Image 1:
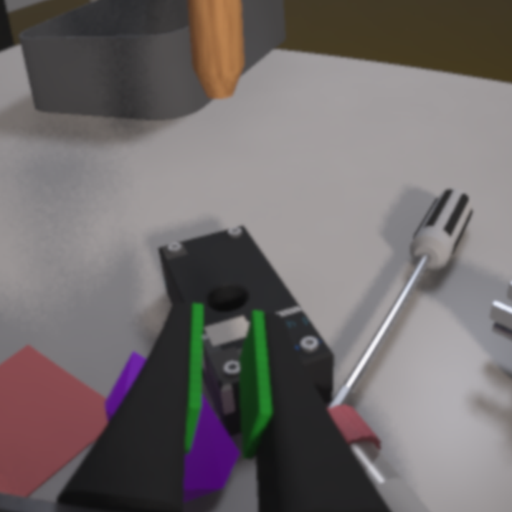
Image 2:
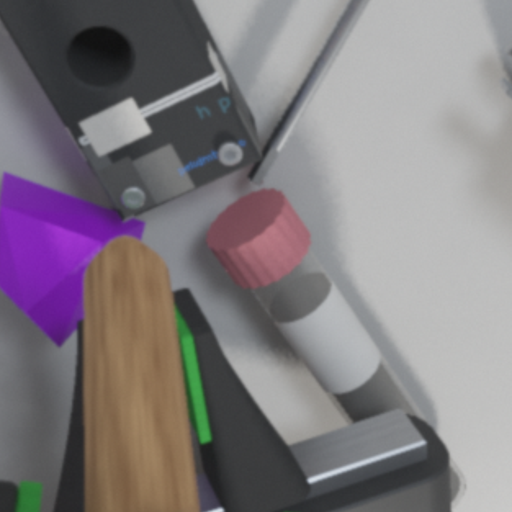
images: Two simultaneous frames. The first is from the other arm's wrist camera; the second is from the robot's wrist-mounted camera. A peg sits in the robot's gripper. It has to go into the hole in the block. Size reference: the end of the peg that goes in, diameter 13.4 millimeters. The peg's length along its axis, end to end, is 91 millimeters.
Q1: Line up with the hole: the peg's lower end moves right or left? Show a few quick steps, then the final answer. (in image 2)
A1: Tip at (125, 254), hole at (99, 58)
Gap along the axis ≈ 71.3 mm
Pushed straight in, it lands at (127, 77)
Its miss has a component of 29.0 px right
Scale that way ≈ 4.77 px/mm
Offset = 29.0 / 4.77 = 6.1 mm
Final answer: Left
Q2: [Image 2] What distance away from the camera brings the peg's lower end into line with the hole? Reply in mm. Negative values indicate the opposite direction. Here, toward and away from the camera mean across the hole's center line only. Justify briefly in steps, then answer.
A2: Image 2: tip at (125, 254), hole at (99, 58)
Image 1: tip at (220, 94), hole at (226, 297)
Let g be the gap along the axis, d the offset away from image 2's camera, and s the offset to the right in image 2
s ≈ 6.1 mm
In image 2 it looks 30.9 mm out along the axis: 0.38 g + 0.92 d - 0.03 s = 30.9
In image 1 it looks 51.7 mm out along the axis: 0.77 g - 0.61 d - 0.17 s = 51.7
Solving: g = 71.8 mm, d = 4.1 mm
Final answer: -4.1
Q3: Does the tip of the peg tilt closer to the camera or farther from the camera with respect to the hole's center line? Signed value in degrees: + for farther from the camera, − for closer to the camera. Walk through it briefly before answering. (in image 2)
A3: Tip at (125, 254)
50 mm back along its center line: (138, 453)
If it were straight, that would be at (122, 463)
The difference has a component of 10.5 px closer to the camera
At about 6.11 px/mm, that's 10.5 / 6.11 = 1.7 mm
Its back end leans asin(1.7 / 50) = 2° that way, so its tip points farther from the camera
Final answer: 2
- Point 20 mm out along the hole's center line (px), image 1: (220, 247)
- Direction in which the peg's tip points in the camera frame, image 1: [0.06, 0.89, 0.45]
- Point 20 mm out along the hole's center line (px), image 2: (96, 97)
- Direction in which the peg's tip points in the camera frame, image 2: [-0.04, -0.48, 0.87]
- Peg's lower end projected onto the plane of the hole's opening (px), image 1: (242, 306)
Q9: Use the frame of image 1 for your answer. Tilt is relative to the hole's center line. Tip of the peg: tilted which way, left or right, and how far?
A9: 3° to the left
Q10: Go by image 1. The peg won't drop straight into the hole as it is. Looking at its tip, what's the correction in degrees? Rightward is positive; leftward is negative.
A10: +3°
